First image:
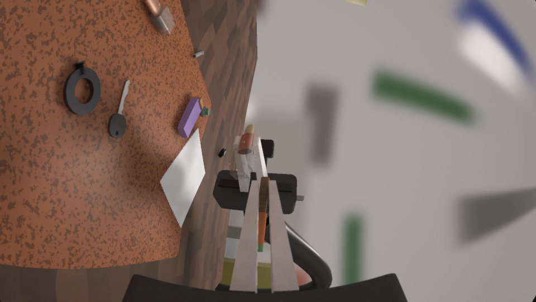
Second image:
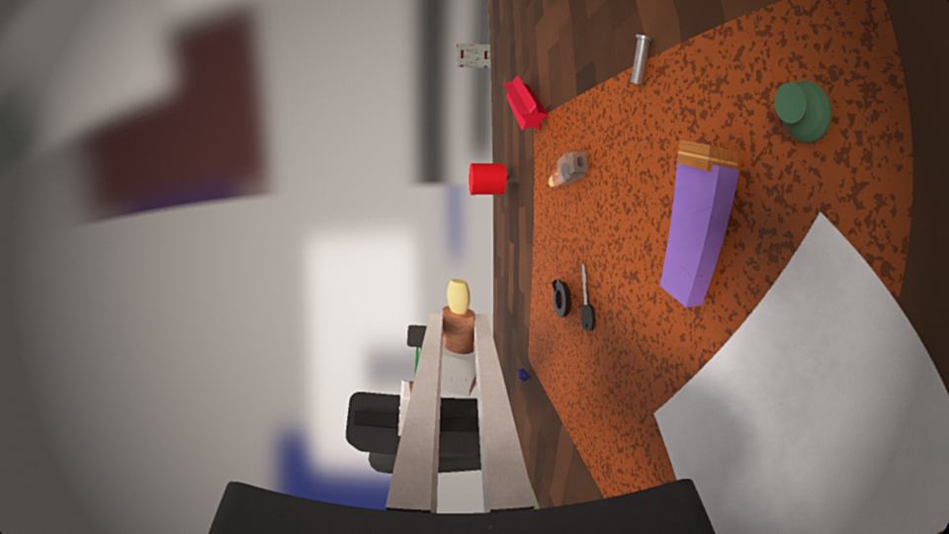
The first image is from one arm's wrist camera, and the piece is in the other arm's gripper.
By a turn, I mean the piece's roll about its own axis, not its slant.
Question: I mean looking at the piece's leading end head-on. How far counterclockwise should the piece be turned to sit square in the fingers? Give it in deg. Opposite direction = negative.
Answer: -20.4
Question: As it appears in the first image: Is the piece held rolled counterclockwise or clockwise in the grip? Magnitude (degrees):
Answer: counterclockwise, 20.4 deg
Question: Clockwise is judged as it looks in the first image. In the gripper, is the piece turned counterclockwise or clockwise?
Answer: counterclockwise
